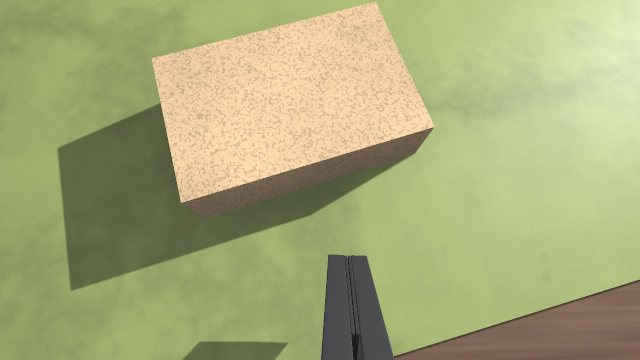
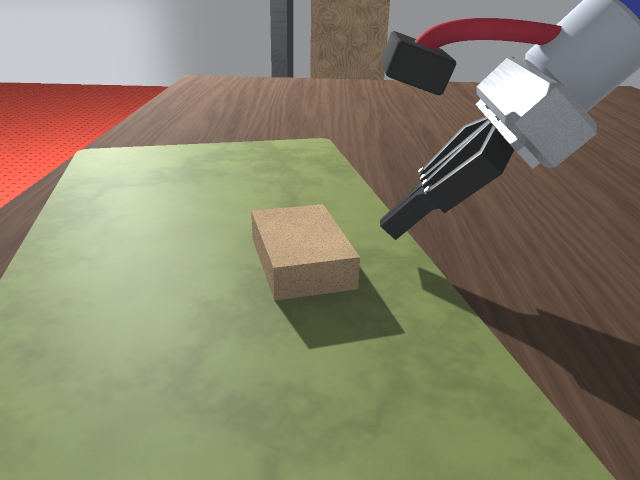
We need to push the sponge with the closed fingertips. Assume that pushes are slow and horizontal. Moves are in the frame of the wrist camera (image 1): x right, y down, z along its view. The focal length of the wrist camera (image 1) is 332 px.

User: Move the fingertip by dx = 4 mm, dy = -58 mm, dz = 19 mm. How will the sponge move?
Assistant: It slides, and turns counterclockwise by about 20° (seen from above).

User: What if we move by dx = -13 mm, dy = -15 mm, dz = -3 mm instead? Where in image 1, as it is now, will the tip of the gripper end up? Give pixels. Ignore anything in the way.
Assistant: (307, 235)

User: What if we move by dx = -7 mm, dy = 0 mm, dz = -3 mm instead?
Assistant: (326, 278)

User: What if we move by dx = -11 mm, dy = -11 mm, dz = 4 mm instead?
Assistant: (313, 242)
